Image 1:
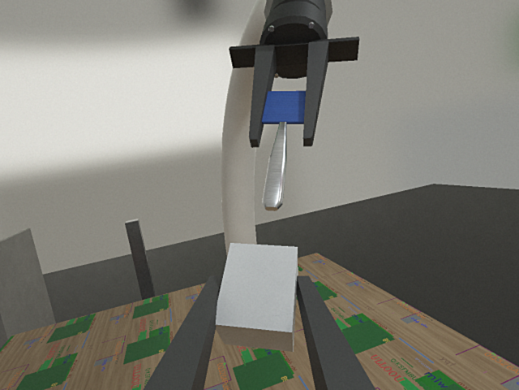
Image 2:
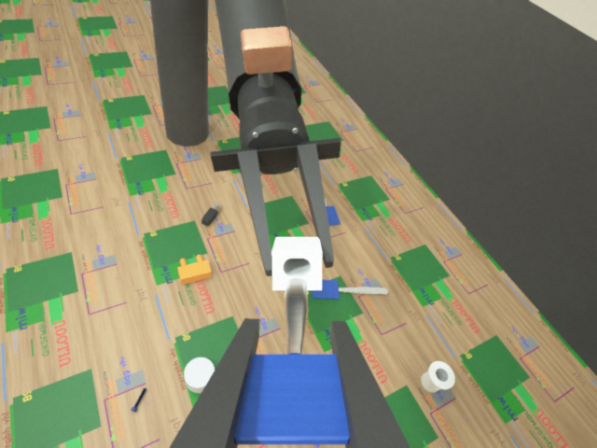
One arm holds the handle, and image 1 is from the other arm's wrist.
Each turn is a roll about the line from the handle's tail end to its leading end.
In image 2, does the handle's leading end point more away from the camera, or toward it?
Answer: Away
